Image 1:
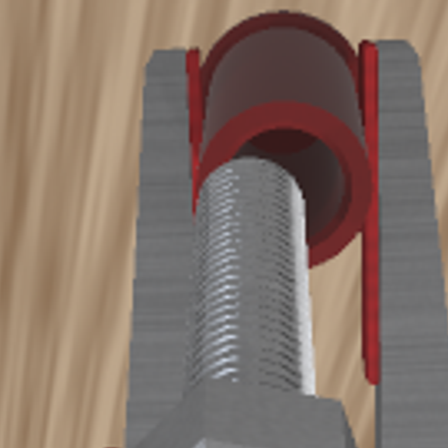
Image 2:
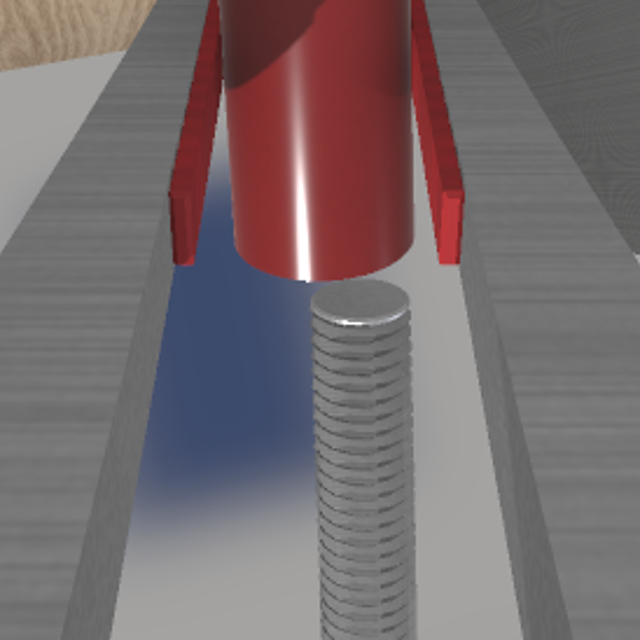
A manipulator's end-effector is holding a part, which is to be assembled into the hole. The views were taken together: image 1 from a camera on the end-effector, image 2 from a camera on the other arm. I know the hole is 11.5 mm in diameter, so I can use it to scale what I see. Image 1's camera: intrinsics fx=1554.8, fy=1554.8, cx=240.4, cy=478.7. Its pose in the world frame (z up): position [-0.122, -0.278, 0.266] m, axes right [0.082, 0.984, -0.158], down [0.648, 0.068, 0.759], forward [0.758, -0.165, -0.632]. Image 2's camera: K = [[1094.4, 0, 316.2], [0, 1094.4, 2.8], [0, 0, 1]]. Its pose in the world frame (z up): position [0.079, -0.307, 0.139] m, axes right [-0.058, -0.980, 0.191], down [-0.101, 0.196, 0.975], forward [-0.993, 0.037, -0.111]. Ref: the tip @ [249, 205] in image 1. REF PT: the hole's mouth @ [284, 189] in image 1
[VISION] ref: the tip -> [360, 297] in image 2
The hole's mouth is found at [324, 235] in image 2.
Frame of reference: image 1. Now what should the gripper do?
Tilt the part's rear end 7 degrees toward the camera, pivoting on its tip. Move the part 3.2 mm right and 0.7 mm away from the camera. Then slide it straight in.
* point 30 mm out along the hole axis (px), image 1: [287, 303]
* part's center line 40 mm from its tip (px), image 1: [249, 443]
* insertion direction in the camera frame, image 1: [0.02, -0.47, 0.88]
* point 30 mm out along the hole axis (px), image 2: [335, 501]
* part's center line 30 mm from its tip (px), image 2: [367, 577]
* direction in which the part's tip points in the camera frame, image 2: [-0.03, -0.99, -0.16]
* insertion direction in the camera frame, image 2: [-0.04, -0.96, -0.27]
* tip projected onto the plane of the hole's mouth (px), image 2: [357, 230]
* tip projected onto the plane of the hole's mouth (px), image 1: [250, 182]
